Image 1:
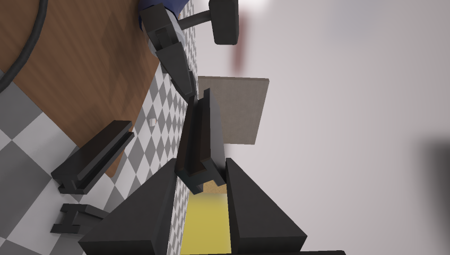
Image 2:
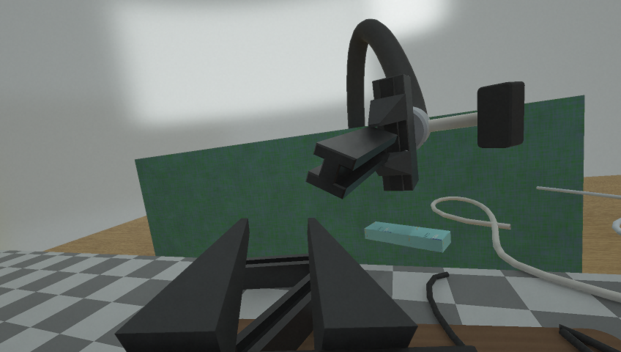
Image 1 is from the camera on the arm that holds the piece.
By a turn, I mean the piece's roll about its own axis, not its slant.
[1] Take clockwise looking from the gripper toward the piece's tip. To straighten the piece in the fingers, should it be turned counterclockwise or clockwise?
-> Clockwise

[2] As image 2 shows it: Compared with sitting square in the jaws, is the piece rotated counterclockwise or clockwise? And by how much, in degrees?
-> 27 deg clockwise

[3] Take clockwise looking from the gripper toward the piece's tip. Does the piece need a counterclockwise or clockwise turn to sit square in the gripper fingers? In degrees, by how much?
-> 27 deg clockwise
